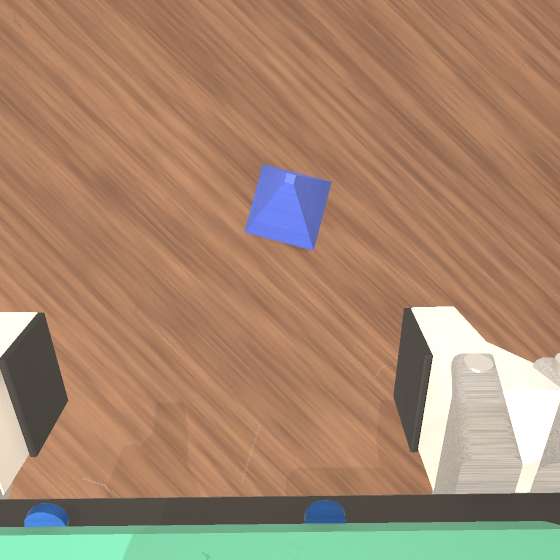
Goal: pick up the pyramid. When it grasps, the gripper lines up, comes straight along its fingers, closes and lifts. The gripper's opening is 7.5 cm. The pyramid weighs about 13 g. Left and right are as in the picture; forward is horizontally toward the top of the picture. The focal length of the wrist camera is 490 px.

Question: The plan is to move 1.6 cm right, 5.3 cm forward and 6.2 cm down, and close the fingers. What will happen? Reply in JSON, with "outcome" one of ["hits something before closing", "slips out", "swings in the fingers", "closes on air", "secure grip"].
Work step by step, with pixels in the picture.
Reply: Open fingertips: (187, 184) and (400, 182)
Their height above the table: 3.0 cm
Way in: clear.
The fingers overlap it by 1.6 cm from their tips.
Width at the pads: 1.5 cm
Once gripped, the pads press on it about 20° from head-on.
Weight: about 13 g
Center of mass: (288, 200)
The pads can hold that.
Answer: {"outcome": "secure grip"}
